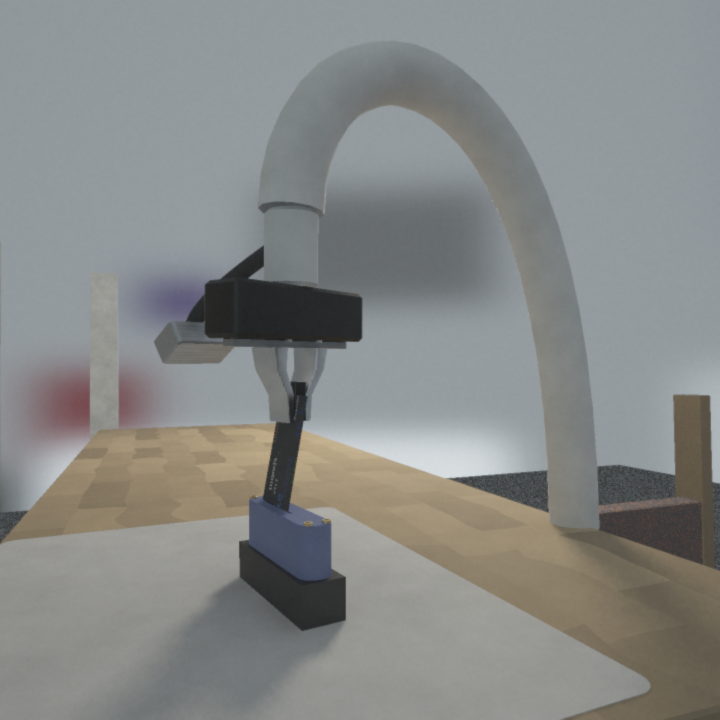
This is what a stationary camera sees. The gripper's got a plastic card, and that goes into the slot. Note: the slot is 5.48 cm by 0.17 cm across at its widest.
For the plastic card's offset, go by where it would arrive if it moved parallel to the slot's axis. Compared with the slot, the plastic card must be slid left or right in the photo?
Right

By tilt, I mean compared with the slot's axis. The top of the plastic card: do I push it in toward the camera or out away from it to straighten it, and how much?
In toward the camera, 4 degrees

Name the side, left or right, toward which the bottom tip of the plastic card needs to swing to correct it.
right

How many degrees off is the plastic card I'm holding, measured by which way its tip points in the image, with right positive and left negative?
-10°
